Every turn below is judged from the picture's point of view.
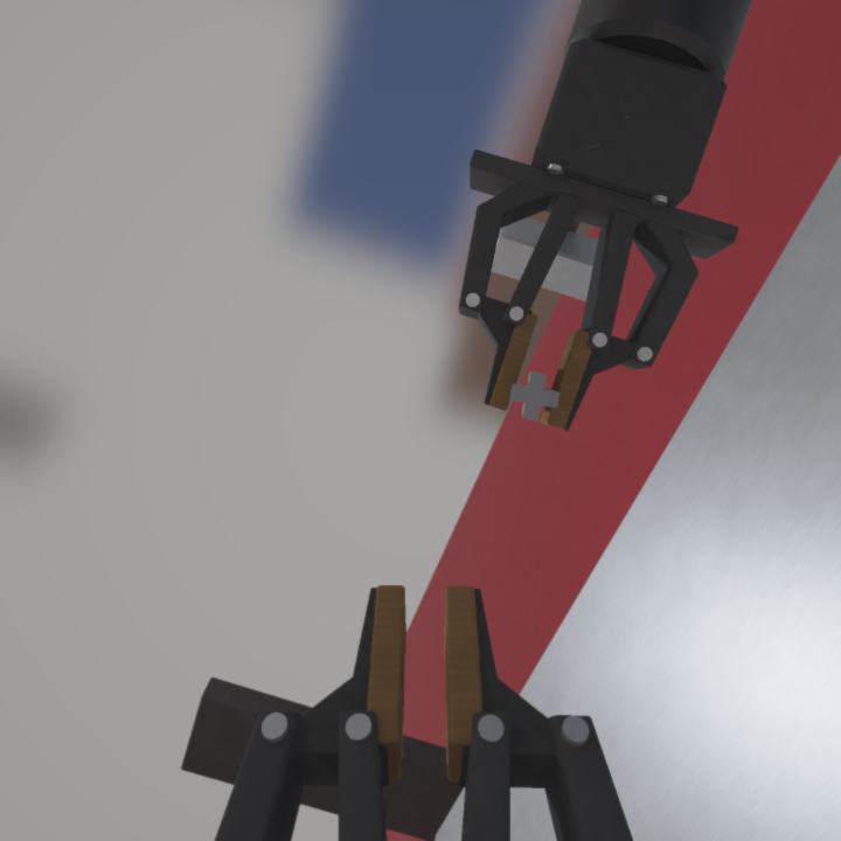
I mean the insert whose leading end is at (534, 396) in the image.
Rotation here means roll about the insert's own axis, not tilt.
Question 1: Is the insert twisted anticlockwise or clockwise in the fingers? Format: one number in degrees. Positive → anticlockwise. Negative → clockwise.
8
